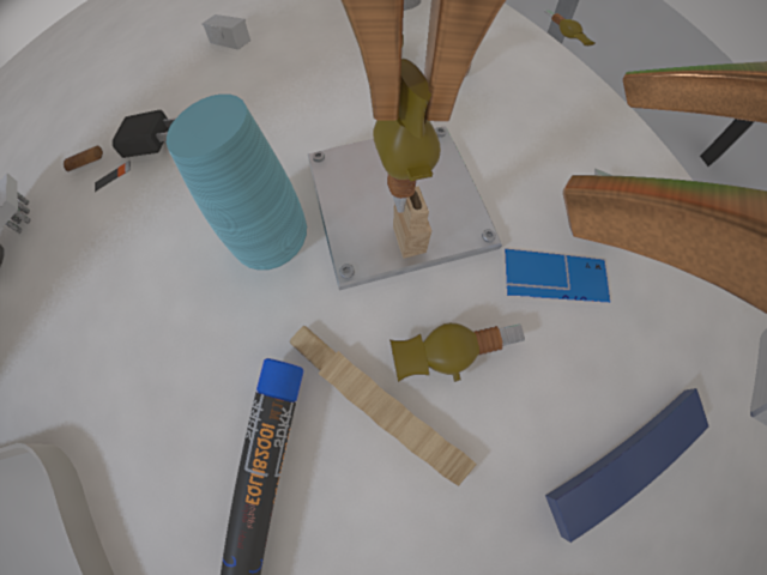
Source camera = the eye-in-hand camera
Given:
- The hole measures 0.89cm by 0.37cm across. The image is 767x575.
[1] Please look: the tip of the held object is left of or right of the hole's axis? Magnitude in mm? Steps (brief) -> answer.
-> Lower end at (398, 204), hole at (415, 199)
Gap along the axis ≈ 1.8 mm
Pushed straight in, it lands at (398, 206)
Its miss has a component of 16.0 px left
Scale that way ≈ 2.72 px/mm
Offset = 16.0 / 2.72 = 5.9 mm
Final answer: Left, 5.9 mm

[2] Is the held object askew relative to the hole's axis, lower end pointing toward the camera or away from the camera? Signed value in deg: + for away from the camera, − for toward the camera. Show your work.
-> If it were straight, the held object would be seen about 32° from end-on
It's seen about 34° from end-on
Its back end leans 34 - 32 = 2° away from the camera, so its lower end points toward the camera
Final answer: -2

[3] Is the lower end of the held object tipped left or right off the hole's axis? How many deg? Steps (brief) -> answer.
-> Lower end at (398, 204)
50 mm back along its center line: (411, 96)
If it were straight, that would be at (405, 99)
The difference has a component of 5.8 px right
At about 4.04 px/mm, that's 5.8 / 4.04 = 1.4 mm
Its back end leans asin(1.4 / 50) = 2° that way, so its lower end points left
Final answer: Left, 2 degrees

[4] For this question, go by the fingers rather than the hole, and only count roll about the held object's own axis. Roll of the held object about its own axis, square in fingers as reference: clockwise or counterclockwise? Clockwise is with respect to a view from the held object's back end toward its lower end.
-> Counterclockwise

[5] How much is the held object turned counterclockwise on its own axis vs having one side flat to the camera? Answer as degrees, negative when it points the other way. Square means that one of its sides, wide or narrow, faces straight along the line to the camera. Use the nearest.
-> +23

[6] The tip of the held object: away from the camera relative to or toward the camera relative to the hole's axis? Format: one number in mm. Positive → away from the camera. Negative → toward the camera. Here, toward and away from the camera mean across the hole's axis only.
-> -3.9

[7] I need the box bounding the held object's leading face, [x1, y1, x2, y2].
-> [392, 195, 404, 213]
